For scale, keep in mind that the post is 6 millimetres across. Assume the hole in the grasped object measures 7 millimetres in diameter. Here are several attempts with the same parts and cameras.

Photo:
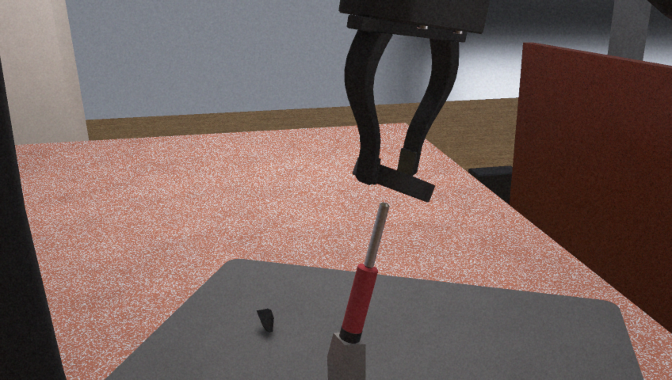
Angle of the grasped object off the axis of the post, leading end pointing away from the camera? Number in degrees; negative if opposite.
-9

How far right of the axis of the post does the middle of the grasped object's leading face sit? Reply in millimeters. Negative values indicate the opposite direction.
0.5
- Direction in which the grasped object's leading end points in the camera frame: [-0.35, 0.94, 0.04]
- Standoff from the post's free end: 9.2 mm

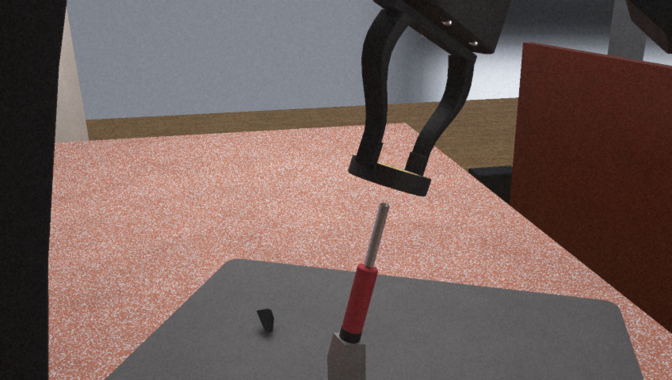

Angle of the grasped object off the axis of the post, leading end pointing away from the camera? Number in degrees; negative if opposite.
-6

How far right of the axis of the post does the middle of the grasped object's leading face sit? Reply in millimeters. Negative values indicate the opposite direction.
-2.0
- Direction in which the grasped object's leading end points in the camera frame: [-0.30, 0.95, 0.09]
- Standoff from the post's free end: 11.0 mm

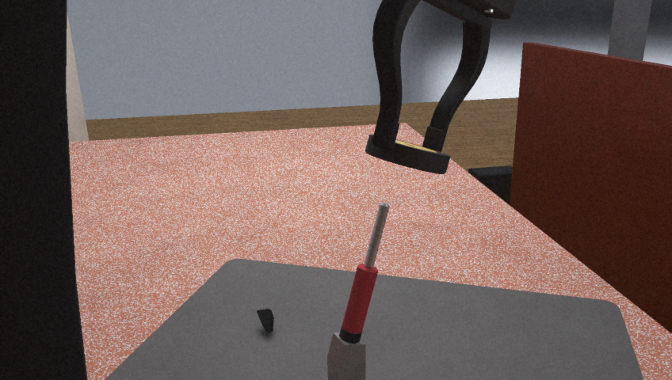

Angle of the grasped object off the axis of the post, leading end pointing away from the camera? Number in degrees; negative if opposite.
-2

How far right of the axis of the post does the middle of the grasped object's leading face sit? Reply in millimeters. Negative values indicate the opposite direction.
4.8
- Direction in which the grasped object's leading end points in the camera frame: [-0.25, 0.95, 0.16]
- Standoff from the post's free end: 25.5 mm

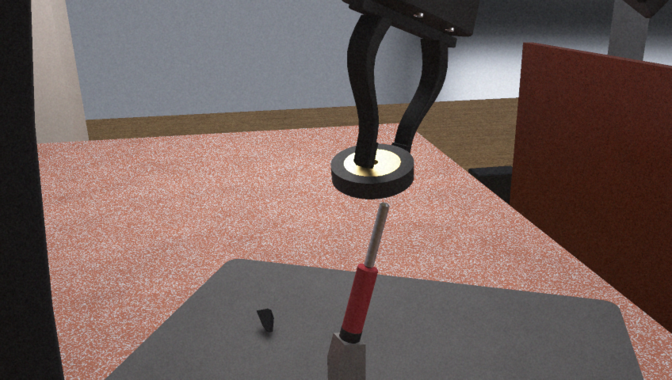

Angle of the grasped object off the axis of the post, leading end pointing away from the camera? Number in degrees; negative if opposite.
22

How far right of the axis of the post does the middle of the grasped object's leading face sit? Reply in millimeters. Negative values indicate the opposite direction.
-10.3
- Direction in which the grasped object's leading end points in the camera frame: [0.07, 0.85, 0.52]
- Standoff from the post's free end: 12.5 mm

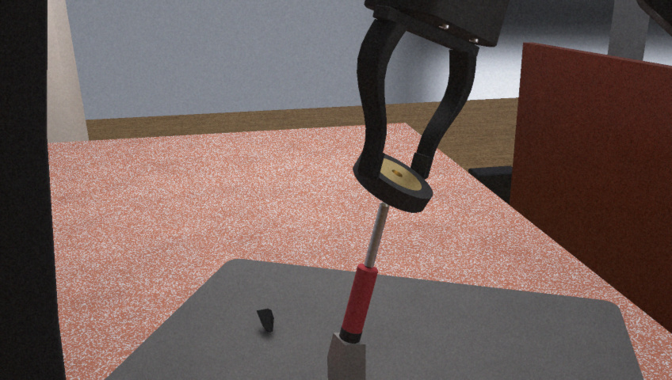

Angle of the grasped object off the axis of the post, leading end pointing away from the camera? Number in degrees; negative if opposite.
11

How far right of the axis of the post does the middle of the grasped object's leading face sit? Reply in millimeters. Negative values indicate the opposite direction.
-0.6
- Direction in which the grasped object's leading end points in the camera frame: [-0.47, 0.80, 0.38]
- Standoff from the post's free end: 9.2 mm

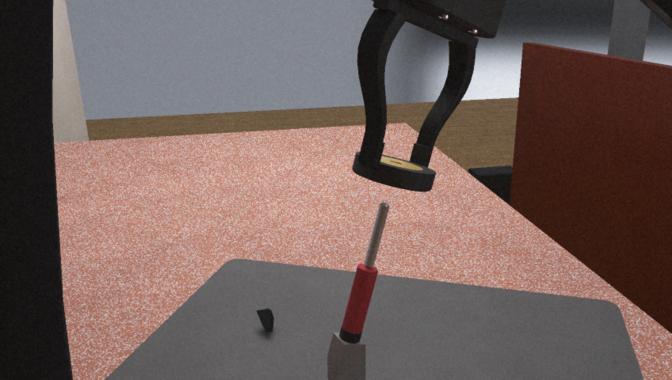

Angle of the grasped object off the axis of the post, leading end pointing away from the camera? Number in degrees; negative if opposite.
0

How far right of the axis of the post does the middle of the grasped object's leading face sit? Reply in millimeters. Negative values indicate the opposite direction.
0.0
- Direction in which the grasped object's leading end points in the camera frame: [-0.23, 0.95, 0.19]
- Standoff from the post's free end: 13.9 mm

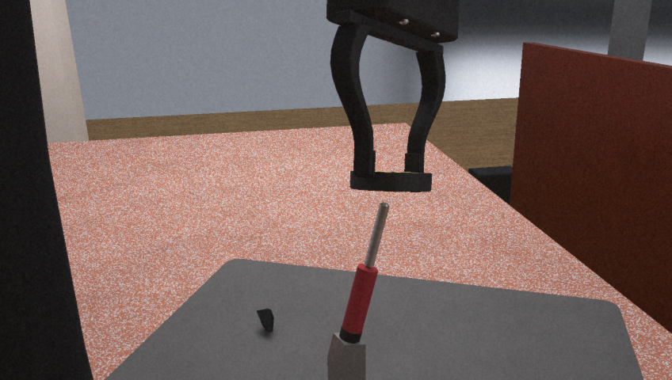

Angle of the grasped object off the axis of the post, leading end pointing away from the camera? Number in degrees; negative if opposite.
-7

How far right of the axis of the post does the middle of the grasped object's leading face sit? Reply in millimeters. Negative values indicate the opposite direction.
0.9
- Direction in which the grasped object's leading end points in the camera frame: [-0.03, 1.00, 0.05]
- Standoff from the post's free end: 7.9 mm

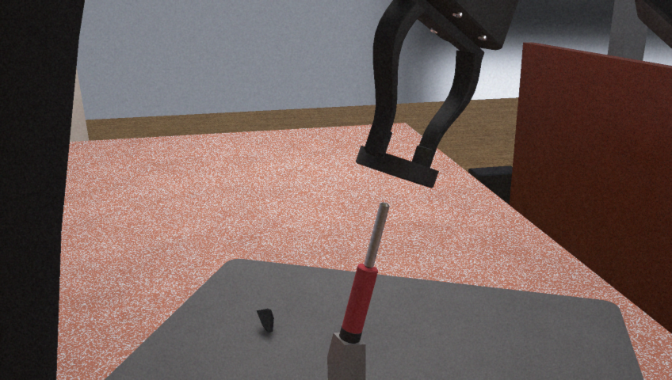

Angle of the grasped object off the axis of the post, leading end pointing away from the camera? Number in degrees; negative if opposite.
-8

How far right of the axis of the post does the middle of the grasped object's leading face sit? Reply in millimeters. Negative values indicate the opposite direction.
0.7
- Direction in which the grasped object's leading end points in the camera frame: [-0.31, 0.95, 0.07]
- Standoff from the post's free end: 16.5 mm
